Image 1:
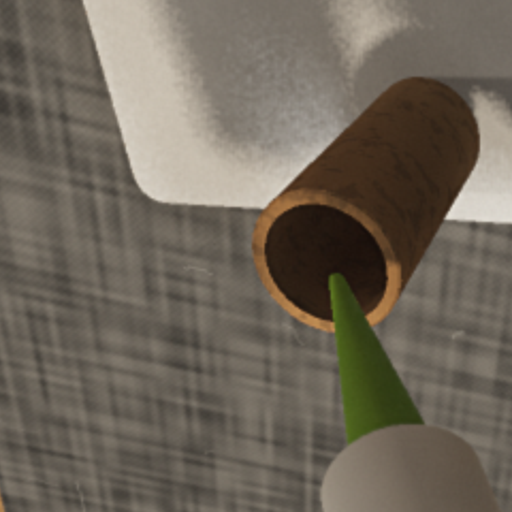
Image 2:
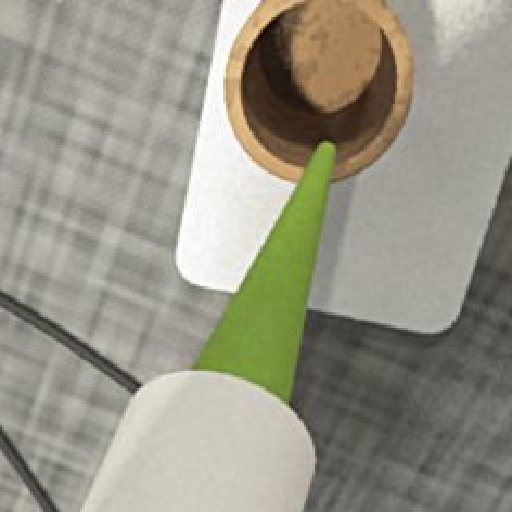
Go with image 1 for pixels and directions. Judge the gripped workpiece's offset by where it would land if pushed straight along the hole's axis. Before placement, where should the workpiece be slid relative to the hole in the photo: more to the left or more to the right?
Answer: It should be slid more to the left.
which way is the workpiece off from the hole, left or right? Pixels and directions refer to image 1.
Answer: right
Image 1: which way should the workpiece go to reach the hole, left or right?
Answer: left
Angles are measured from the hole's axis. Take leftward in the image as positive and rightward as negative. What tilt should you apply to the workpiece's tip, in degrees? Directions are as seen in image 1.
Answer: -24°
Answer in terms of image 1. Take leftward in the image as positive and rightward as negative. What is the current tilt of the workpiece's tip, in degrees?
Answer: 24°
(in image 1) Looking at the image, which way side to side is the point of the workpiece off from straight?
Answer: Left
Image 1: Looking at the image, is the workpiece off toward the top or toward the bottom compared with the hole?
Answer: It's off toward the top of the image.
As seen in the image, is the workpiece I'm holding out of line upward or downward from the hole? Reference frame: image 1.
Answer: upward
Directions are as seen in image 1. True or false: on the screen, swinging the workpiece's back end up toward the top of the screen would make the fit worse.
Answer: False
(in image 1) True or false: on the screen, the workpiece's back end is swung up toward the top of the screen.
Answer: False
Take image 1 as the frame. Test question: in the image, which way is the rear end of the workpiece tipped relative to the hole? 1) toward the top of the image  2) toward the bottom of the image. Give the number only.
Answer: 2
